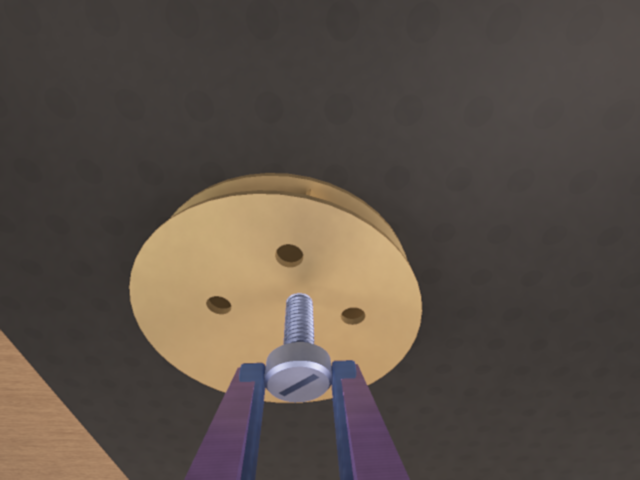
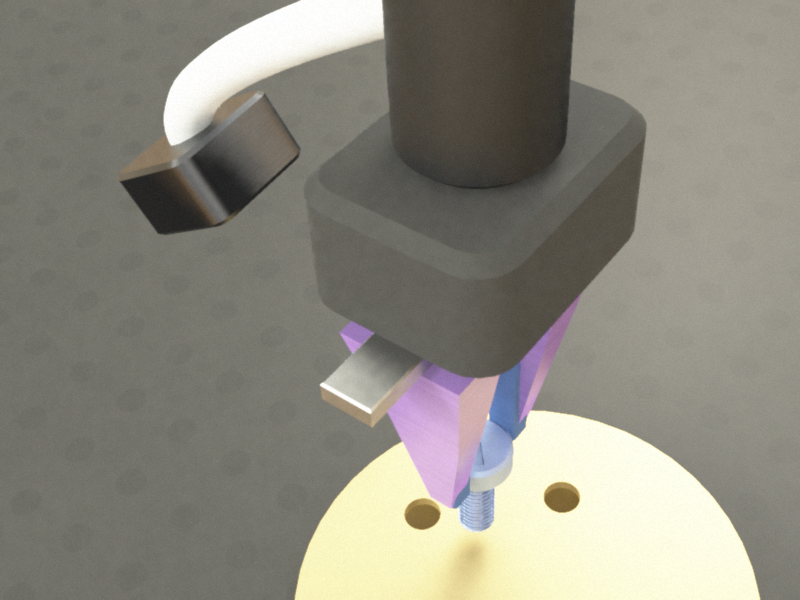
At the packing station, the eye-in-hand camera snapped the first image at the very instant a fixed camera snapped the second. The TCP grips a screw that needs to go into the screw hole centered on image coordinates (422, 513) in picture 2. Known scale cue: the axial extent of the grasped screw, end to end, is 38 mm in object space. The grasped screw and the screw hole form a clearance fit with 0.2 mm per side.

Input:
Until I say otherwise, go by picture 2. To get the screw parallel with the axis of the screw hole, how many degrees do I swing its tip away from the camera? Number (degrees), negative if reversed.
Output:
3

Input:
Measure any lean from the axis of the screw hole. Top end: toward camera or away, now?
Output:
away

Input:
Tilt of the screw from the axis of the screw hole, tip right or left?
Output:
left

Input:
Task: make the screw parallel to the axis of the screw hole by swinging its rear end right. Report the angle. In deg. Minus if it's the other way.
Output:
-3

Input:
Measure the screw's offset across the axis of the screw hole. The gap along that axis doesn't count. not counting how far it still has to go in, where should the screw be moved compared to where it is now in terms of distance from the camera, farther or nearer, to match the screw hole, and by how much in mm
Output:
farther, 8.9 mm

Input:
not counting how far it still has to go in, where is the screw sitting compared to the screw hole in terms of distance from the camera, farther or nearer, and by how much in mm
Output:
nearer, 8.9 mm
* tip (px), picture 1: (299, 302)
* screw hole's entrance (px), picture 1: (289, 256)
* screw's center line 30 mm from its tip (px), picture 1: (298, 362)
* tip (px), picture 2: (476, 517)
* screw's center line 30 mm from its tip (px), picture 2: (476, 461)
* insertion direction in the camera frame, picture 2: [0.09, 0.67, 0.74]
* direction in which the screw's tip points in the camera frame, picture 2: [0.05, 0.71, 0.70]
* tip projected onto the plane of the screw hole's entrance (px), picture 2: (477, 530)
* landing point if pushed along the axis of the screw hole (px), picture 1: (300, 289)

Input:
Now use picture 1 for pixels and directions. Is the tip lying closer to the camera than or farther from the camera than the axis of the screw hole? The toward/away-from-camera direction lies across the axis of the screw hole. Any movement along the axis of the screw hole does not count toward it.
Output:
farther

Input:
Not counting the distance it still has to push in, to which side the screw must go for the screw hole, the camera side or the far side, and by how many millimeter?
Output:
To the camera side, 18.4 mm.
